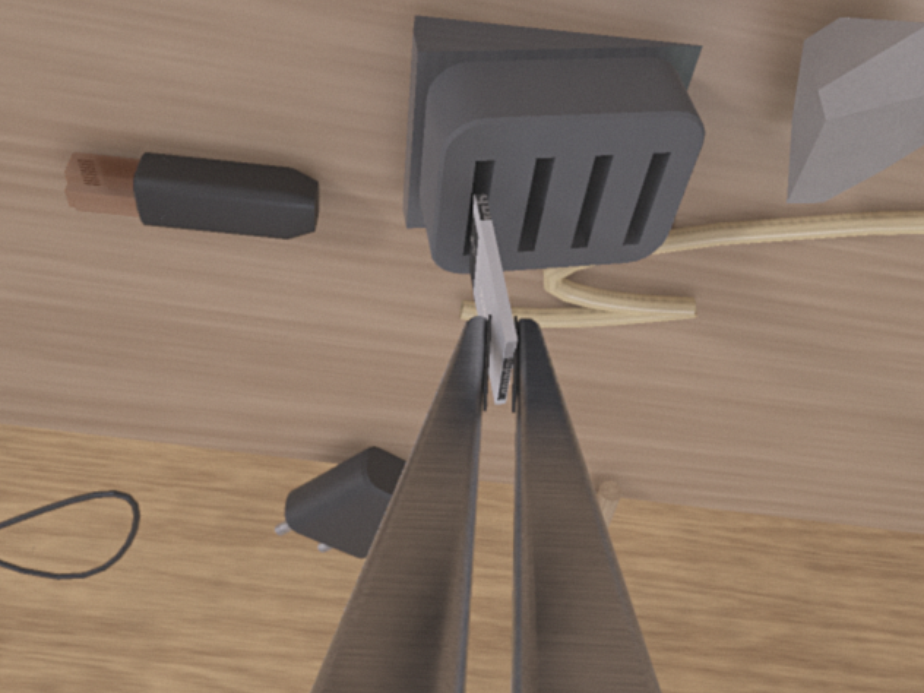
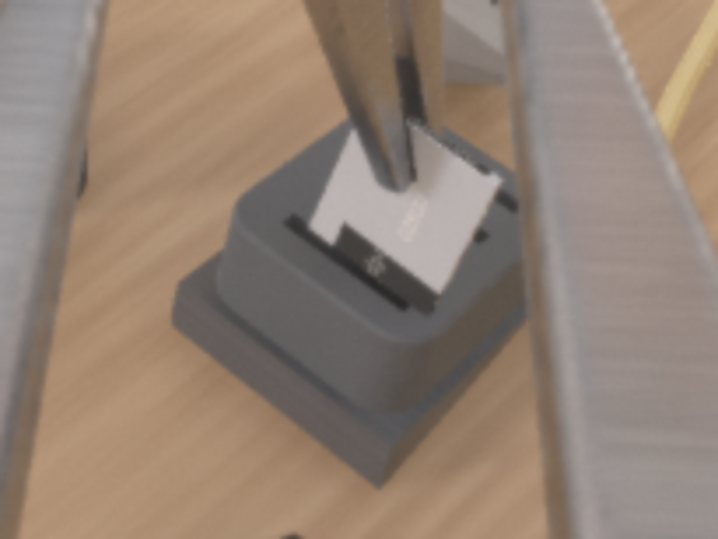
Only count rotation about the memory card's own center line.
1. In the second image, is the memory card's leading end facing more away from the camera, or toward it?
away

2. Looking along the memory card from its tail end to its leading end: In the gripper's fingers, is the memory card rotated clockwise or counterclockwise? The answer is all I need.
clockwise
